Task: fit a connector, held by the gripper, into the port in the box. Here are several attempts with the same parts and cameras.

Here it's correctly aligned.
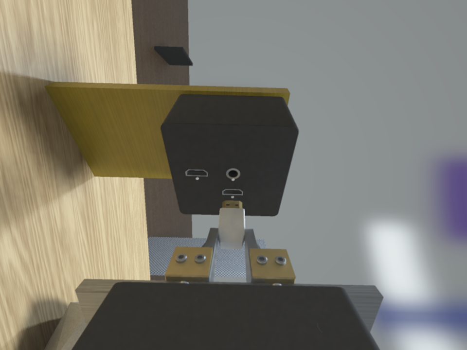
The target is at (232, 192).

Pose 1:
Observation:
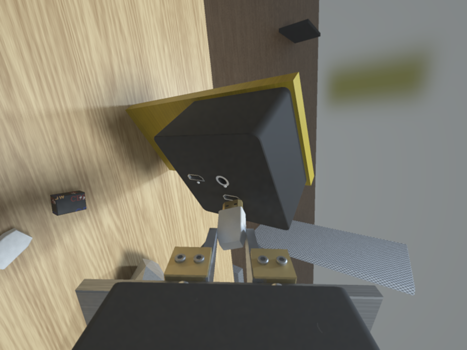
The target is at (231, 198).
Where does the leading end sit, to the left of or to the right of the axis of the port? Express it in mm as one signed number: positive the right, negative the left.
+2.0

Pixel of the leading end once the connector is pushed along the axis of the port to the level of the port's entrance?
(234, 198)

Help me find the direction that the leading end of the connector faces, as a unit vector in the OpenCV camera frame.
[0.01, -0.65, 0.76]

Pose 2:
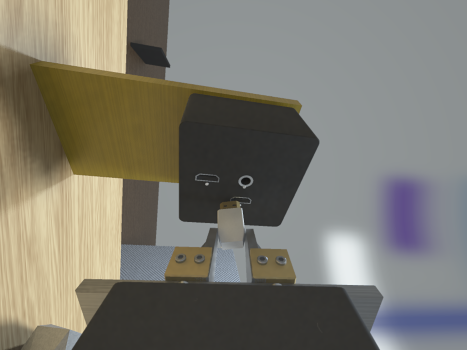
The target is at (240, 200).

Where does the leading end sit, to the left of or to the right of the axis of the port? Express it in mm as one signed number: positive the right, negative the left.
-8.1

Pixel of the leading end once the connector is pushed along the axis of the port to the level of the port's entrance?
(229, 201)

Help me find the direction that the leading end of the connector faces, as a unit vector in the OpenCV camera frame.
[-0.06, -0.62, 0.78]

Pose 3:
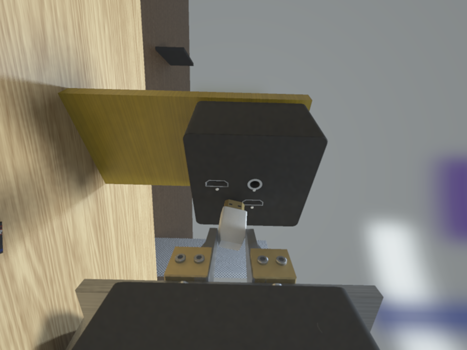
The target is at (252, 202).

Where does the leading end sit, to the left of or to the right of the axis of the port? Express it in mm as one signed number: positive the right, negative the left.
-12.8

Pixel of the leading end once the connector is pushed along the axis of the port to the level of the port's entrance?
(234, 200)

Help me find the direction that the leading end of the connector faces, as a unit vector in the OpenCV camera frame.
[0.08, -0.64, 0.76]

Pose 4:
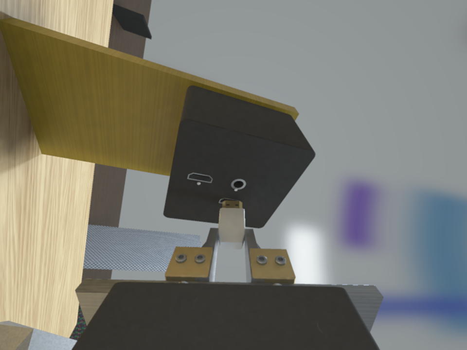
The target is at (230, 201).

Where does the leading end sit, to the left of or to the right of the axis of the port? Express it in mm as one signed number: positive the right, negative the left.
+1.6

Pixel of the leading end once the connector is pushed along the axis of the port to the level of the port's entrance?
(232, 201)

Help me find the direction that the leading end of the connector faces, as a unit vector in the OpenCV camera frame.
[0.01, -0.65, 0.76]

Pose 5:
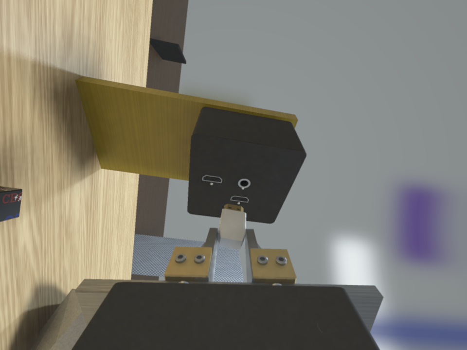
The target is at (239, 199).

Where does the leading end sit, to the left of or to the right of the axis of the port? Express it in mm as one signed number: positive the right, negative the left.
-4.6

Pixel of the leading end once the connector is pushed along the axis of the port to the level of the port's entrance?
(234, 187)

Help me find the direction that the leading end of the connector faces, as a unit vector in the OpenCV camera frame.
[0.06, -0.50, 0.87]

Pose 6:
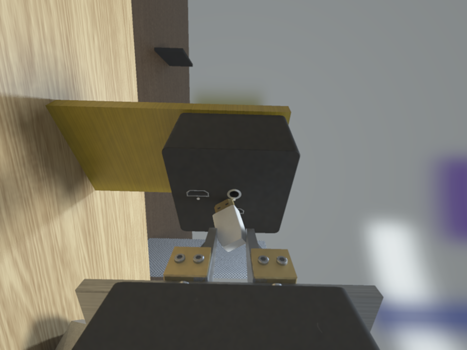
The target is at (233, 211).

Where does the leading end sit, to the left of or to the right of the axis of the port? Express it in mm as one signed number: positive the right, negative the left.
-7.9

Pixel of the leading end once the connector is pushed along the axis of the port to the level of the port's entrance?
(223, 201)

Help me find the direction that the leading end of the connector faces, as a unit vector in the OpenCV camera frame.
[-0.24, -0.63, 0.74]
